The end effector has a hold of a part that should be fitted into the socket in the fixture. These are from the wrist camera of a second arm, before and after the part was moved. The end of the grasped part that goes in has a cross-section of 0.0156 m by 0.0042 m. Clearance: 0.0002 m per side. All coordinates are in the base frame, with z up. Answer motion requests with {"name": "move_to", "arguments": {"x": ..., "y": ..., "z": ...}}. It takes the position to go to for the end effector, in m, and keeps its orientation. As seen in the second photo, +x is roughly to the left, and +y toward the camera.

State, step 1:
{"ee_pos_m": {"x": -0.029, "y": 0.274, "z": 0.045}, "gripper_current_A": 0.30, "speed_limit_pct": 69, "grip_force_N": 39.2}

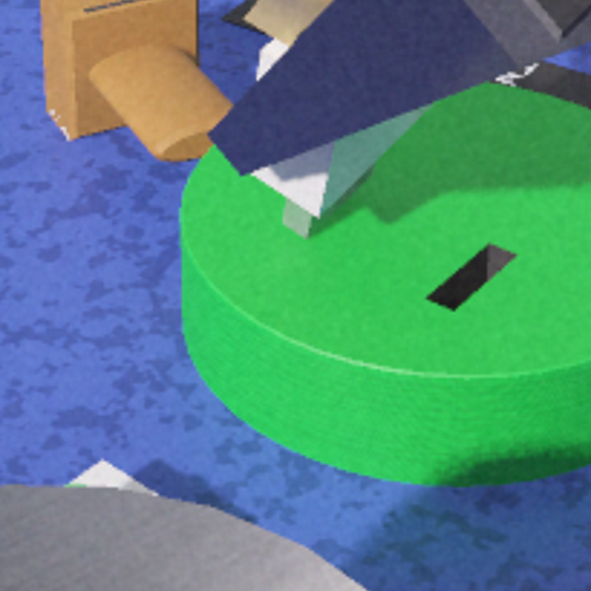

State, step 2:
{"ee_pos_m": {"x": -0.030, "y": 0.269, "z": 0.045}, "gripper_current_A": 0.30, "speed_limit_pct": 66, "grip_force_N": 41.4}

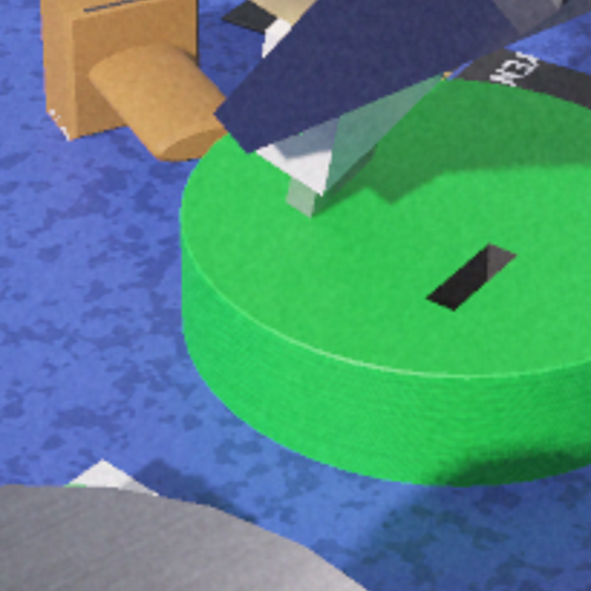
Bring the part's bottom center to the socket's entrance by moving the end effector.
{"name": "move_to", "arguments": {"x": -0.047, "y": 0.290, "z": 0.043}}

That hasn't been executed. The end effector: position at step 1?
{"x": -0.029, "y": 0.274, "z": 0.045}

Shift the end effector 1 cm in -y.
{"name": "move_to", "arguments": {"x": -0.030, "y": 0.259, "z": 0.045}}
